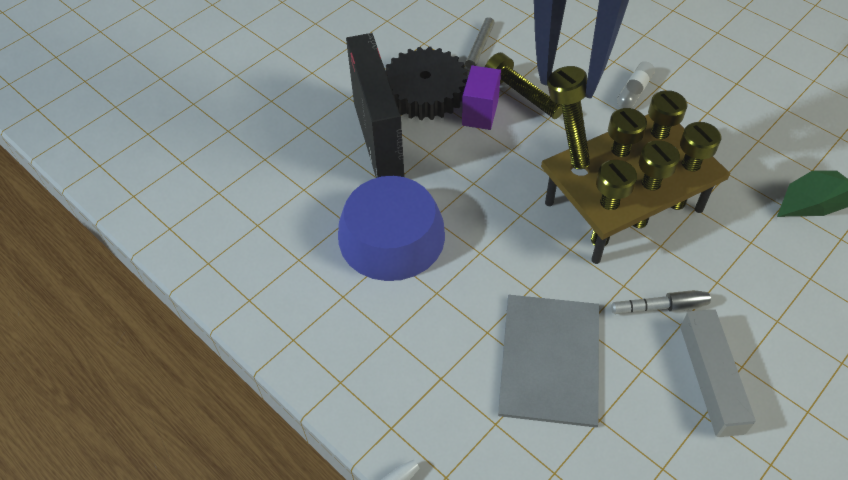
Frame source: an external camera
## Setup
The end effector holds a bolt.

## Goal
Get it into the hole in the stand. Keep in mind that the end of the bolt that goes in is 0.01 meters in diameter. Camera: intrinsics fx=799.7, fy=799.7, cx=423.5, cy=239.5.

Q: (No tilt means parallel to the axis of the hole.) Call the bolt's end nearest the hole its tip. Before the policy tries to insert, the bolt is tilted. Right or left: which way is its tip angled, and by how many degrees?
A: Right, 15.2 degrees
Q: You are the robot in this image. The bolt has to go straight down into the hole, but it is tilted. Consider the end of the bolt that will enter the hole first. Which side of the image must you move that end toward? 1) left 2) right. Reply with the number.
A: 1
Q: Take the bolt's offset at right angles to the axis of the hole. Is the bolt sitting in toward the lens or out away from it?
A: in
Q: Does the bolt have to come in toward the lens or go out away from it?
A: out
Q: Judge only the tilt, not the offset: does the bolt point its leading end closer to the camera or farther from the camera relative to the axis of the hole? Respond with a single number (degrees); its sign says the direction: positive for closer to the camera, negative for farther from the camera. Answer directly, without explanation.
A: 2.5
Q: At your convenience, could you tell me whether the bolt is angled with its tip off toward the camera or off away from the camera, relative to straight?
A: Toward
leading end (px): [580, 163]
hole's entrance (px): [580, 168]
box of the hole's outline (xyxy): [570, 161, 589, 175]
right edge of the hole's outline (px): [589, 170]
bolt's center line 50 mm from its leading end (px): [568, 89]
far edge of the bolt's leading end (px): [582, 157]
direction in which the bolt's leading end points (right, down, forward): [0.26, 0.65, 0.71]
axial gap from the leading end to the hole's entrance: 5 mm
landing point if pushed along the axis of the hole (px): [579, 170]
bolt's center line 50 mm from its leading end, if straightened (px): [595, 94]
